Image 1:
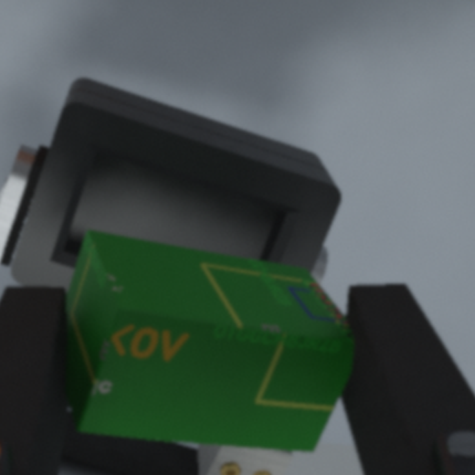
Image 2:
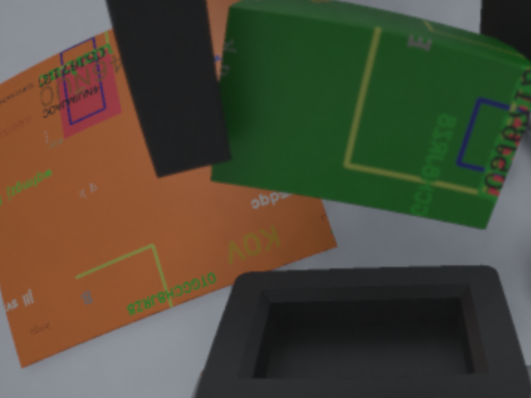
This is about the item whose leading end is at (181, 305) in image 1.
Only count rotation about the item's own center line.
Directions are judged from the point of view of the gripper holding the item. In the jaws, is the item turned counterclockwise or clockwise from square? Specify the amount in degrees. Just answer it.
clockwise, 18 degrees
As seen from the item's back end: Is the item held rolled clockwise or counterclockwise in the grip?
clockwise
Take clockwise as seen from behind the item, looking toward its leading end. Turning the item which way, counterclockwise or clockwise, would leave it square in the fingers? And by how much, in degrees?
counterclockwise, 18 degrees
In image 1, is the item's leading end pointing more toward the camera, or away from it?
away
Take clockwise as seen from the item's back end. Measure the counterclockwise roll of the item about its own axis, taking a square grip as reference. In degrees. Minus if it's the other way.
-18
